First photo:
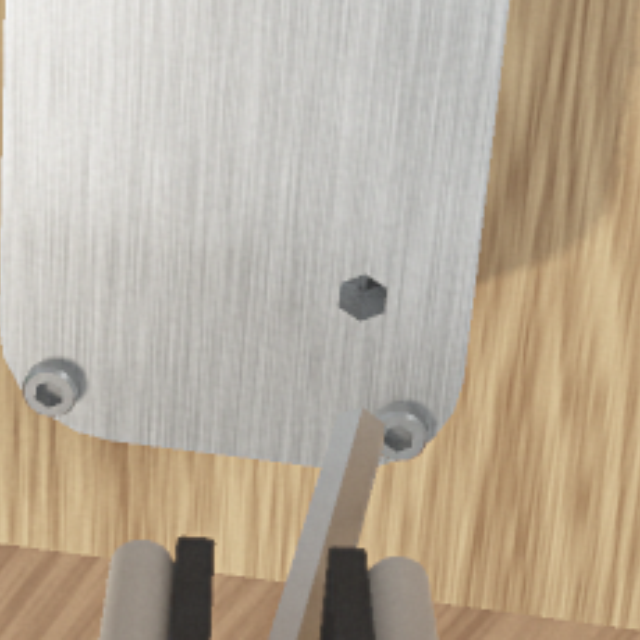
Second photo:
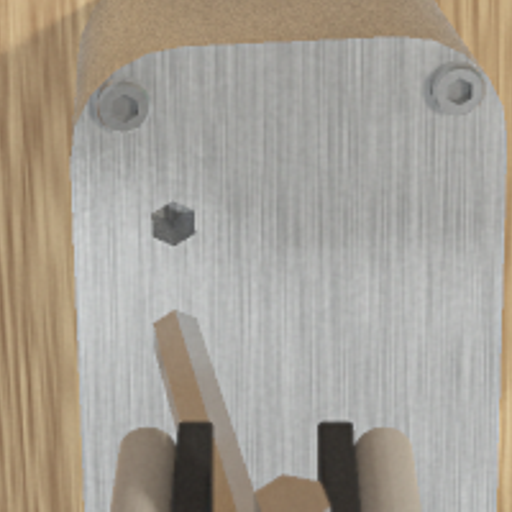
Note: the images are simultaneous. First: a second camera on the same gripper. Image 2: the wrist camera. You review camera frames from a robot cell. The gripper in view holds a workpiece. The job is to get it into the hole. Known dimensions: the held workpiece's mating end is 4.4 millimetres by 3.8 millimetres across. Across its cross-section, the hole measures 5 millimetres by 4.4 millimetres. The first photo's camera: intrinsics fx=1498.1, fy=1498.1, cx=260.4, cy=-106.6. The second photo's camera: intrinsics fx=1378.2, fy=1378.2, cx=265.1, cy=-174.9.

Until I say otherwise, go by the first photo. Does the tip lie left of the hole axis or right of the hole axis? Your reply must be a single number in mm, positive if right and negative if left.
1
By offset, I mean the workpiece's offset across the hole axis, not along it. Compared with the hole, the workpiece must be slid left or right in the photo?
Left
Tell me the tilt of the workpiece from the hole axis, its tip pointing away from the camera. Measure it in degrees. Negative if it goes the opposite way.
0
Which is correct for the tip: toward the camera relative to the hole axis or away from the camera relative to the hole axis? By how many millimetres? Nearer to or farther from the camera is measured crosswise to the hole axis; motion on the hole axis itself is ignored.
0 mm
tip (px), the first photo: (360, 428)
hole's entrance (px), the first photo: (362, 297)
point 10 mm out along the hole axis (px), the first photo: (357, 359)
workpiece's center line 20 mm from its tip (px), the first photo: (311, 604)
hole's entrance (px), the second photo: (173, 223)
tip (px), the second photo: (174, 330)
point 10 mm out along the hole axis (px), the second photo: (177, 274)
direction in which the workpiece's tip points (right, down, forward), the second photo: [-0.23, -0.19, 0.95]
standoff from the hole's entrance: 19 mm
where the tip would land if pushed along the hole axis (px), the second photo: (166, 223)
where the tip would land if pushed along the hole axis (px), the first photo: (370, 299)
